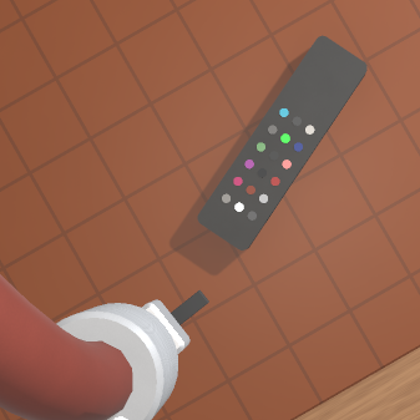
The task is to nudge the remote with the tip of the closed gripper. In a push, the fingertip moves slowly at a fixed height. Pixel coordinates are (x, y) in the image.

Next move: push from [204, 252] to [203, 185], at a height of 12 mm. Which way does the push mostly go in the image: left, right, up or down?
up

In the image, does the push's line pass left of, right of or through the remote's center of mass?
Left of it

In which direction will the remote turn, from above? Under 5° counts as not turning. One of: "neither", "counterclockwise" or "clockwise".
clockwise
